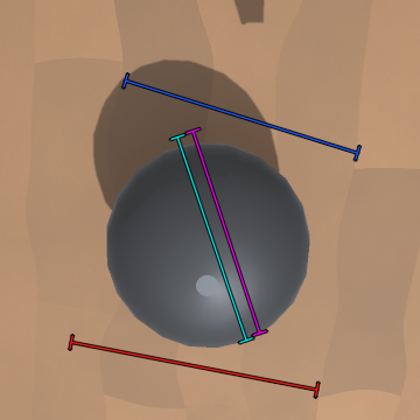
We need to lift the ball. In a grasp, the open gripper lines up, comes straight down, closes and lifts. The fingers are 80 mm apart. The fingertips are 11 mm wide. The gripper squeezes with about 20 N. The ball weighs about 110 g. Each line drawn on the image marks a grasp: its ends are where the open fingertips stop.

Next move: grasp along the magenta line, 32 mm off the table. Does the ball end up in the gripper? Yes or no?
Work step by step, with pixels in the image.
Open fingertips: (192, 131) and (259, 333)
Way in: clear.
The fingers overlap it by 39 mm from their tips.
Width at the pads: 69 mm
Once gripped, the pads press on it head-on.
Weight: about 110 g
Center of mass: (207, 243), 7 mm horizontally from the middle of where it's gripped
The pads can hold that.
Answer: Yes
